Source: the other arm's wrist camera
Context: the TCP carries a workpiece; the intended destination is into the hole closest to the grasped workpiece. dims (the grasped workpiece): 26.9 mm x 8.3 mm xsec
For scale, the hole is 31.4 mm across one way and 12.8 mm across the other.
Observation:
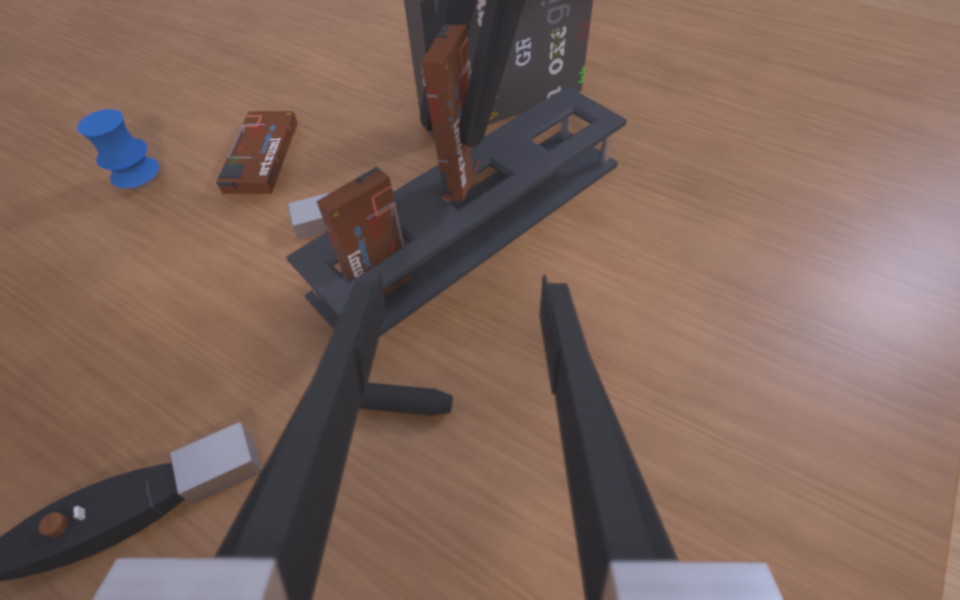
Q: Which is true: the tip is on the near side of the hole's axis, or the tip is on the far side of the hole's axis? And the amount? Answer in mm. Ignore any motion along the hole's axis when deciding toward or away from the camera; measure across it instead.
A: 6.0 mm to the near side
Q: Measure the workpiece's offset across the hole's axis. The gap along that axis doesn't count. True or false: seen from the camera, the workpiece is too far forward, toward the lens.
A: True
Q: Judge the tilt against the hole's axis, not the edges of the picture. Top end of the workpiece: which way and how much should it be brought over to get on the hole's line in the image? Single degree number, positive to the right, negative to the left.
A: 3°
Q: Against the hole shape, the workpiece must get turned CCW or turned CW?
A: CW
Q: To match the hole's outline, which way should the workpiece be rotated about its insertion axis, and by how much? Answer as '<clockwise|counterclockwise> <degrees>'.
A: clockwise 33
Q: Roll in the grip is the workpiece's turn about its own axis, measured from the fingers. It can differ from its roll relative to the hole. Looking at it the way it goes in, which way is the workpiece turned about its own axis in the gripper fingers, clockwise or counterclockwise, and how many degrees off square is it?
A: 25° counterclockwise
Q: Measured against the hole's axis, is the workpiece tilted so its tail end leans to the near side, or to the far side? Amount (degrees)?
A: 4° to the far side
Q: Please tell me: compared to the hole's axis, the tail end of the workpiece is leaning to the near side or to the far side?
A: far side
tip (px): (463, 180)
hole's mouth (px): (474, 183)
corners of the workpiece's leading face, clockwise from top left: (462, 160), (480, 162), (463, 201), (444, 199)
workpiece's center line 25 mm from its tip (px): (456, 130)
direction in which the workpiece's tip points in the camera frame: [0.08, 0.63, 0.77]
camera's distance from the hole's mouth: 25.9 cm
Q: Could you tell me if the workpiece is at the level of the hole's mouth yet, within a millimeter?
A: no
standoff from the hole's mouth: 7.8 mm
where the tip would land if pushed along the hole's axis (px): (464, 193)
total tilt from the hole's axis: 5°
